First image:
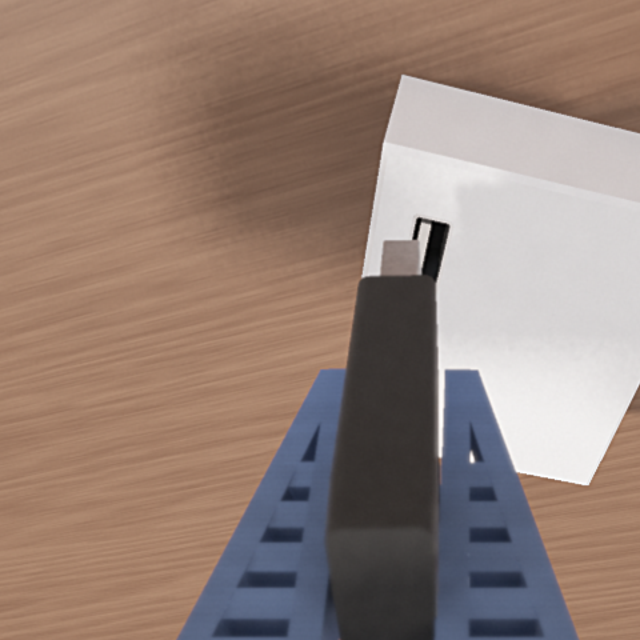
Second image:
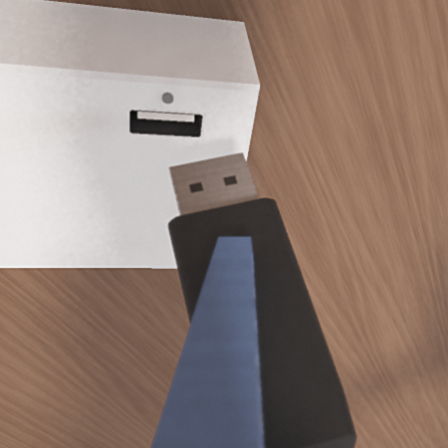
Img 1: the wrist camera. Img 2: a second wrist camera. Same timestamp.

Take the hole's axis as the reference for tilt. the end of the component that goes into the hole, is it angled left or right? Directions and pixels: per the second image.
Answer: left
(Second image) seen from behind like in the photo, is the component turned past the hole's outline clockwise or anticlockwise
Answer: anticlockwise
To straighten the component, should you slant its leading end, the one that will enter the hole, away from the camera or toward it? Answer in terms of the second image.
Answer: away
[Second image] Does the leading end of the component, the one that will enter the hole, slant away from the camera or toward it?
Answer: toward
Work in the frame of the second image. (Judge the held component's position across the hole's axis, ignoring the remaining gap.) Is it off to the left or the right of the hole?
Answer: right
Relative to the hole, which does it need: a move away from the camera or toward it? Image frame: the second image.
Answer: away
